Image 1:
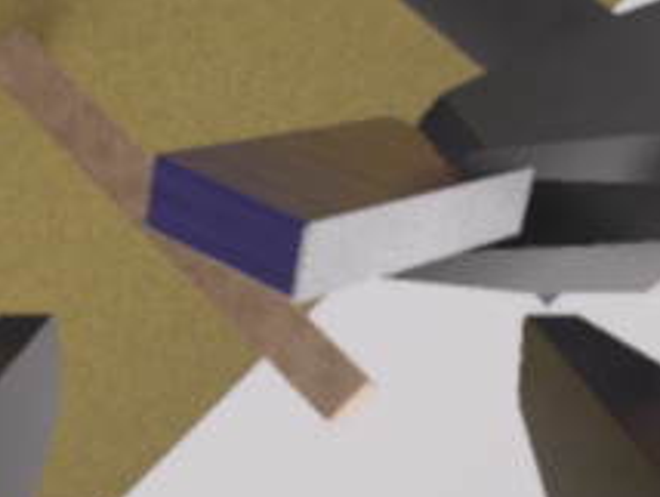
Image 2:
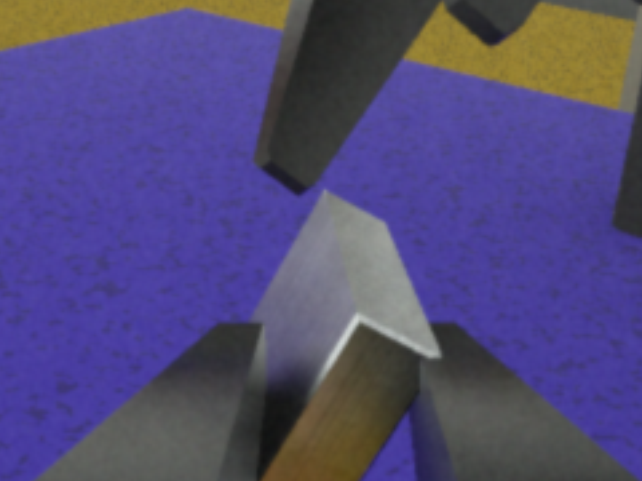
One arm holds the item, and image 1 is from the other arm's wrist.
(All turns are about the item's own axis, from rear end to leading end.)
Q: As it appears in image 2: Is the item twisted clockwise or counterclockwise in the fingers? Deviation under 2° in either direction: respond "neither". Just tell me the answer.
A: clockwise

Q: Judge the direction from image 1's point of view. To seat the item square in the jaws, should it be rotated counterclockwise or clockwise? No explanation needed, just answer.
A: clockwise

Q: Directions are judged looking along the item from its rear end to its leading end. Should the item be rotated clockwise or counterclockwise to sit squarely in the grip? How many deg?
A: 30° counterclockwise

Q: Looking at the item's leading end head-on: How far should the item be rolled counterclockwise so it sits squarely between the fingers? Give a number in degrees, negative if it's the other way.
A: -30
